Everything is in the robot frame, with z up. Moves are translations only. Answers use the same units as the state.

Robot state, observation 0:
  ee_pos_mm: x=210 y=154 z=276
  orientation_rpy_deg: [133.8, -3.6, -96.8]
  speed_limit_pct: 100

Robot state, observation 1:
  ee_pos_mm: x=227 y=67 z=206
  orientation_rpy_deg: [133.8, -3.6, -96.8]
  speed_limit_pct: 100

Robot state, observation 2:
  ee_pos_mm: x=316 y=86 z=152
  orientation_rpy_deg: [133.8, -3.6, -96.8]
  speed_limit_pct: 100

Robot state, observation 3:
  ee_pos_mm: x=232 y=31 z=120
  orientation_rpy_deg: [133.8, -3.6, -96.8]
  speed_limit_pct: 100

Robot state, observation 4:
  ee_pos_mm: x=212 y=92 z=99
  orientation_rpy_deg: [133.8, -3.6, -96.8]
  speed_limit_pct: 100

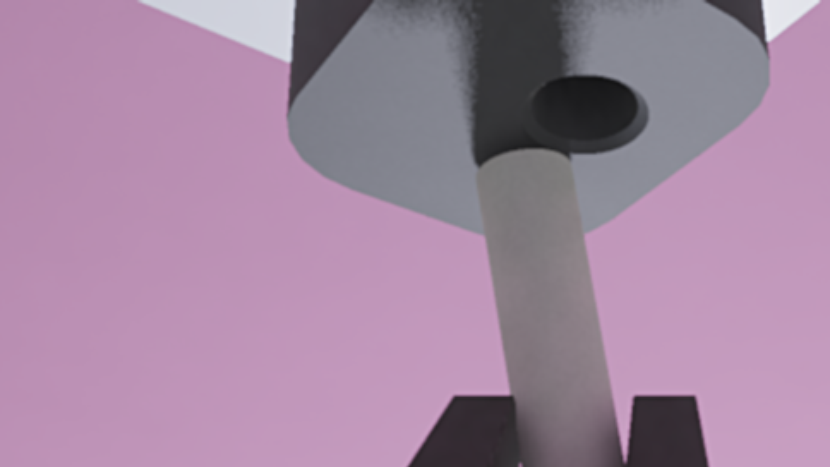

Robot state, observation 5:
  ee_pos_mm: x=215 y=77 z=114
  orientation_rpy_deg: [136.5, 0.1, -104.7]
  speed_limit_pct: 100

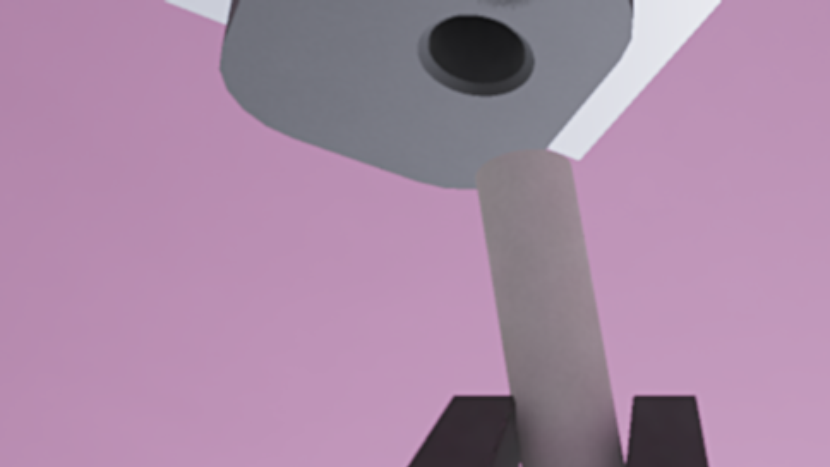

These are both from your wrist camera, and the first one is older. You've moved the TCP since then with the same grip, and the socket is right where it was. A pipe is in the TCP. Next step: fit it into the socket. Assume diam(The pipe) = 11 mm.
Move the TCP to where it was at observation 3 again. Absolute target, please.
x=232 y=31 z=120

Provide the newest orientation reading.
[136.5, 0.1, -104.7]
